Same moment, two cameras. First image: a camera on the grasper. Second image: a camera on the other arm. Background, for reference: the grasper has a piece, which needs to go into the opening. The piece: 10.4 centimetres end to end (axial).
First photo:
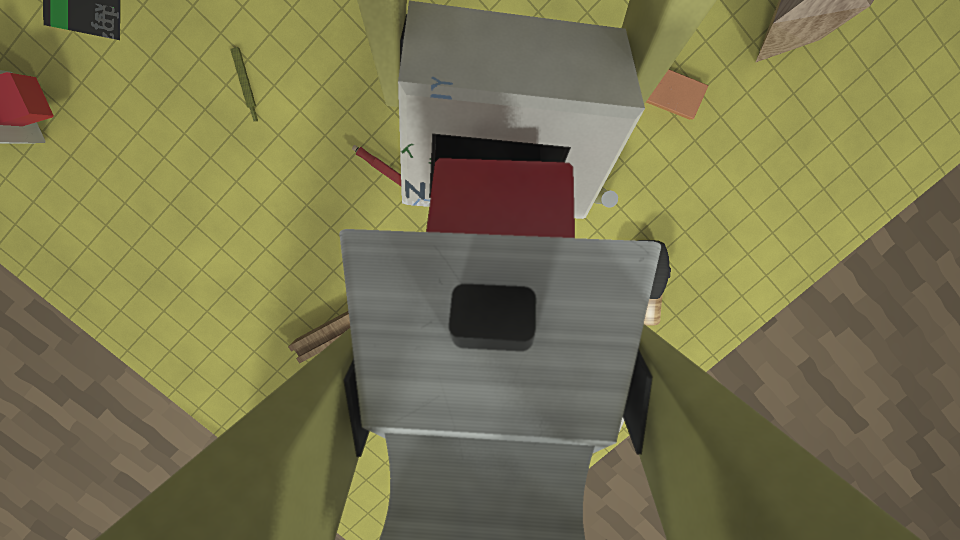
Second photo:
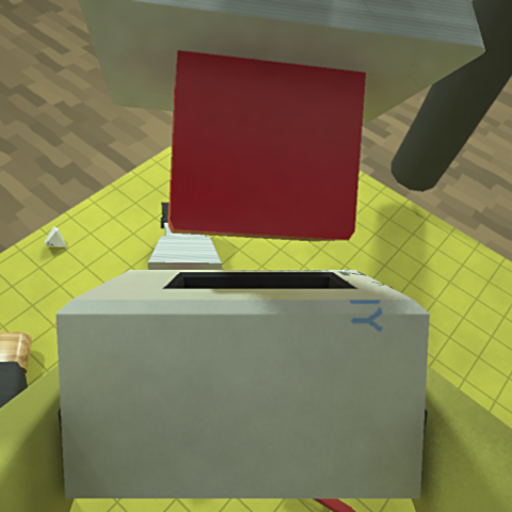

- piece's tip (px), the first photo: (503, 187)
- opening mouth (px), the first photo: (495, 174)
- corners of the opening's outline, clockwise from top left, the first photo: (436, 136), (566, 149), (544, 205), (432, 195)
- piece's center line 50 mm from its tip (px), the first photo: (492, 388)
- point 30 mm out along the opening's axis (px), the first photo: (496, 271)
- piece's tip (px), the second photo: (252, 236)
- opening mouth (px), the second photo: (258, 279)
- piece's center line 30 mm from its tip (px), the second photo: (261, 73)
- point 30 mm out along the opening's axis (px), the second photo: (258, 126)
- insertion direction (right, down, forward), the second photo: [0.00, 0.99, 0.14]
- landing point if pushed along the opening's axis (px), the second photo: (252, 283)
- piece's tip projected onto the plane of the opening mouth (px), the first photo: (503, 160)

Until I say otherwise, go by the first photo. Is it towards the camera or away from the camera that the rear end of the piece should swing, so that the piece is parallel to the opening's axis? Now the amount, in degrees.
towards, 4 degrees

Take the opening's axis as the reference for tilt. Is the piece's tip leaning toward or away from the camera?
It's leaning toward the camera.

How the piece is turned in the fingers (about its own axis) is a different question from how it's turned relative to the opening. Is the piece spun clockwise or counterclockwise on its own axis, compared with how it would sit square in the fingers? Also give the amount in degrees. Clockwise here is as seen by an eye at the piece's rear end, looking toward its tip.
0 degrees

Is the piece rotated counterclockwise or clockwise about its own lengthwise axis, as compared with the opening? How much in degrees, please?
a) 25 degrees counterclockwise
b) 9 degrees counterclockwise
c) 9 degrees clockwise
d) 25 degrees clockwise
b

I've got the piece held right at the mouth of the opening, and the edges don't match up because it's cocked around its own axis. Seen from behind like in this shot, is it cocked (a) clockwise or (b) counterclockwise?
b

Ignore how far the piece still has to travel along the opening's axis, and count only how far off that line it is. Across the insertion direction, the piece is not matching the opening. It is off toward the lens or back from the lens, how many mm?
Toward the lens, 5 mm.
